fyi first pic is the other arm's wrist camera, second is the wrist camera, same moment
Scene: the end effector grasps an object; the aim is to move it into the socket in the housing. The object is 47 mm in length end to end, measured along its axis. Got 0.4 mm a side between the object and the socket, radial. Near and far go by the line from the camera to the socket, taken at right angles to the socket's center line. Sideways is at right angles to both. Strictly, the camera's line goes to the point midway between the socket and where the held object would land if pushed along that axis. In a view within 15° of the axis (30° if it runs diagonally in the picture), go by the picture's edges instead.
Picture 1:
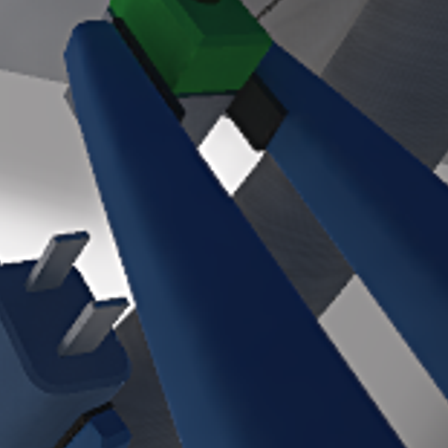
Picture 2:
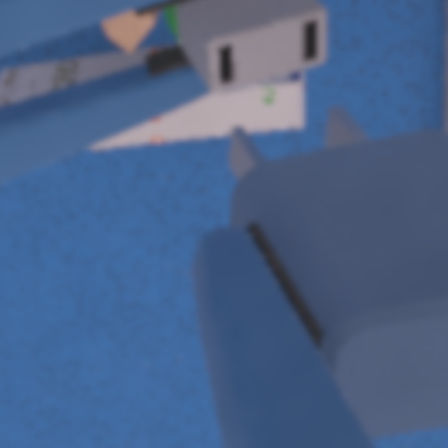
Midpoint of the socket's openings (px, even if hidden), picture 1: (116, 137)
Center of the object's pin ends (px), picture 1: (91, 267)
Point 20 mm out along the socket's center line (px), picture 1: (71, 214)
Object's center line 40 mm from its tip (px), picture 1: (20, 373)
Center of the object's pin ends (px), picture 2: (282, 134)
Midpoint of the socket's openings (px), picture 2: (268, 53)
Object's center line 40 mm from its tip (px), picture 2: (419, 325)
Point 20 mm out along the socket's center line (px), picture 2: (317, 116)
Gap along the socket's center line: 26 mm
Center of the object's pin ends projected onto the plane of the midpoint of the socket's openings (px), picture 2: (223, 50)
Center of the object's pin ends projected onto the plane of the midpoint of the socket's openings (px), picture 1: (155, 171)

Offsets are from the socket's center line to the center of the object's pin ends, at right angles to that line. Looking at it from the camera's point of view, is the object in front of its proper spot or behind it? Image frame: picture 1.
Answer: front

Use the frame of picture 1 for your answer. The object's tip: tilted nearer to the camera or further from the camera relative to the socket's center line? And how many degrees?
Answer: 0 degrees

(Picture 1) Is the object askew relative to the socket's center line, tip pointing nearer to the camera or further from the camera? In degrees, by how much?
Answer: 0 degrees

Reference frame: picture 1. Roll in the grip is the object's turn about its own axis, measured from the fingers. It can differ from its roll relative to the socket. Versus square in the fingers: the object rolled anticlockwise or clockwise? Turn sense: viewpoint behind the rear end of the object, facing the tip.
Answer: Anticlockwise

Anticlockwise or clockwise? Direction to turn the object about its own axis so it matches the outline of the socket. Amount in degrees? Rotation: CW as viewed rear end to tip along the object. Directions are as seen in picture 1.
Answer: Anticlockwise, 5 degrees
